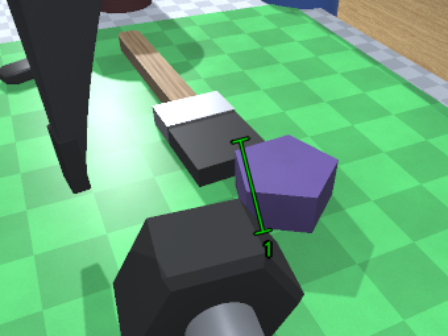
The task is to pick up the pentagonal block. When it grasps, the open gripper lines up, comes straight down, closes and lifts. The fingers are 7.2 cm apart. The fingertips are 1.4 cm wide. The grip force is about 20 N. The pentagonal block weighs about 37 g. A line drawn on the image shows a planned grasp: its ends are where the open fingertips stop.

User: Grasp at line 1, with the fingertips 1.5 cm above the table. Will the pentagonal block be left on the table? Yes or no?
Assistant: No
